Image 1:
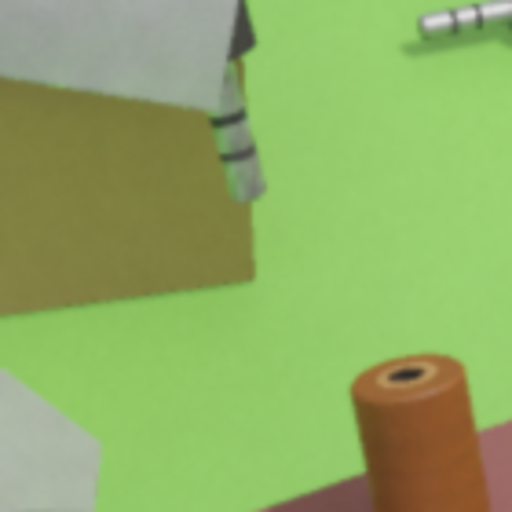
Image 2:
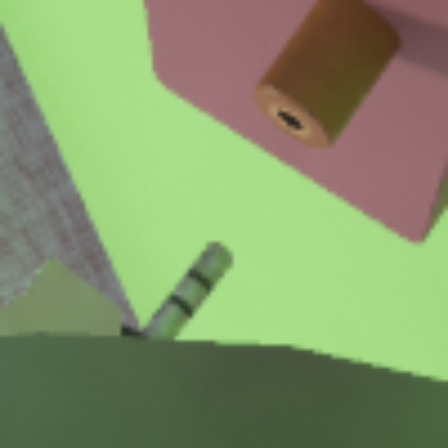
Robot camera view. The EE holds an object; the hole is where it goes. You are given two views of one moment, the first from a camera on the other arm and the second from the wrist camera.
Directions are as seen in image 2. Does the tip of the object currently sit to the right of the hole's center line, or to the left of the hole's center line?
right

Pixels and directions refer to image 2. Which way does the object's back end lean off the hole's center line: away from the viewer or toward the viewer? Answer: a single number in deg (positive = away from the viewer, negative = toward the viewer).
-4

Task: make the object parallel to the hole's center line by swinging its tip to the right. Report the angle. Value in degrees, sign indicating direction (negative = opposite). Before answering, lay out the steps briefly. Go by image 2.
Tip at x=223, y=249
10 mm back along its center line: x=169, y=320
If it were straight, that would be at x=171, y=323
The difference has a component of 3.6 px to the left
At about 9.28 px/mm, that's 3.6 / 9.28 = 0.4 mm
Its back end leans asin(0.4 / 10) = 2° that way, so its tip points to the right
Answer: -2

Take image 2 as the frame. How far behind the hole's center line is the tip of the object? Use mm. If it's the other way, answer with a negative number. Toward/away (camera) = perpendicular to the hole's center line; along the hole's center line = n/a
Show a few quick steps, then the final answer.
Image 2: tip at x=223, y=249, hole at x=290, y=120
Image 1: tip at x=250, y=198, hole at x=406, y=375
Let g be the gap along the axis, d the offset away from image 2's camera, and s the offset to the right in image 2
s ≈ 2.3 mm
In image 2 it looks 15.6 mm out along the axis: 0.95 g + 0.32 d = 15.6
In image 1 it looks -11.0 mm across the axis (right is positive): 0.98 d - 0.18 s = -11.0
Solving: g = 20.1 mm, d = -10.8 mm
Answer: -10.8
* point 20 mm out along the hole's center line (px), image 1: x=367, y=175
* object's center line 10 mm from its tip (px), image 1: x=222, y=96
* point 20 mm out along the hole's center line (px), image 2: x=194, y=255
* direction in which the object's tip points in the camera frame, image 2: [0.58, -0.77, 0.25]
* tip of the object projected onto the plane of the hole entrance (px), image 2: x=324, y=106
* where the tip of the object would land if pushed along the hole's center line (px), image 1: x=293, y=396
